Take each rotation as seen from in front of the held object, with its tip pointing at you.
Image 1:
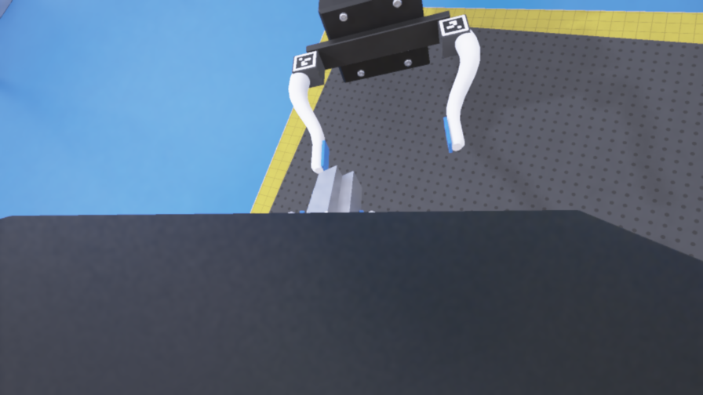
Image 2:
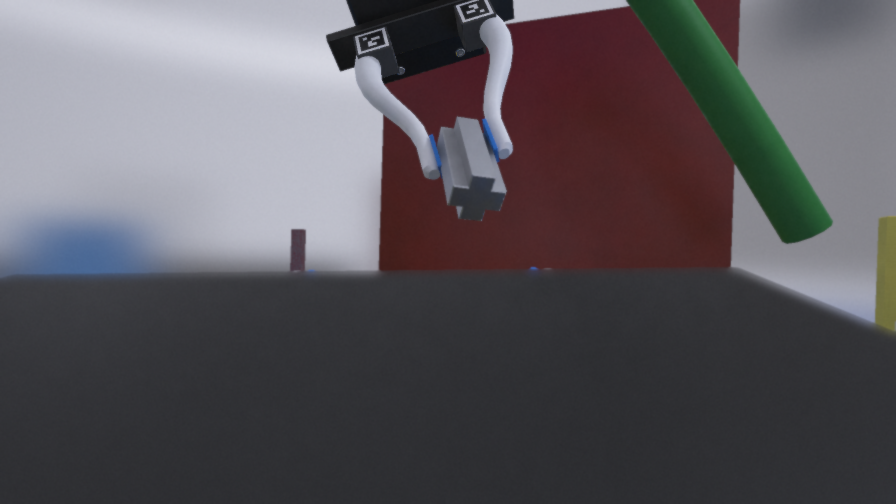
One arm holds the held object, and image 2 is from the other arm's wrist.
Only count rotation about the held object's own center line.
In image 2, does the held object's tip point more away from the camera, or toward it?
Toward

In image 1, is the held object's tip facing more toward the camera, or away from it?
Away

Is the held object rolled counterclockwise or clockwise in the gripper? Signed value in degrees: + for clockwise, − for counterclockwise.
26
